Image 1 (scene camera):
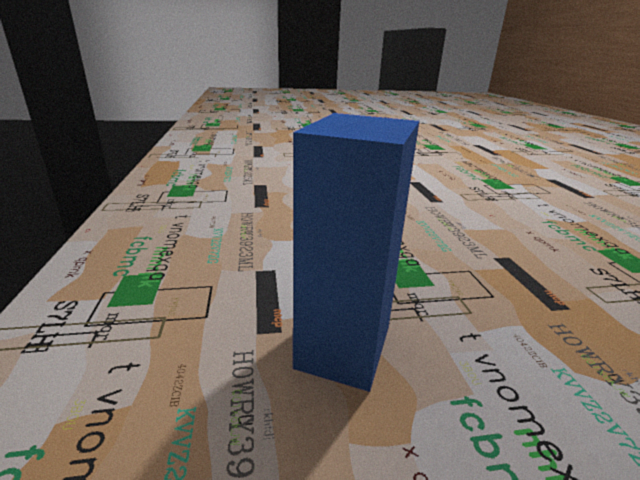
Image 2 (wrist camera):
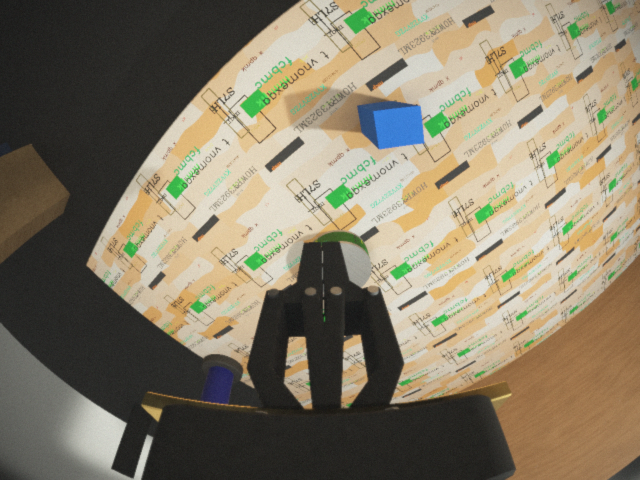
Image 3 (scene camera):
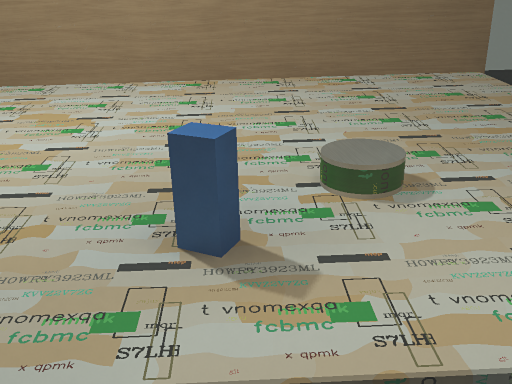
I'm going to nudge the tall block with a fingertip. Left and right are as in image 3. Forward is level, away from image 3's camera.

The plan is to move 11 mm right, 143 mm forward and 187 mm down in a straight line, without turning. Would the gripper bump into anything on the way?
Yes
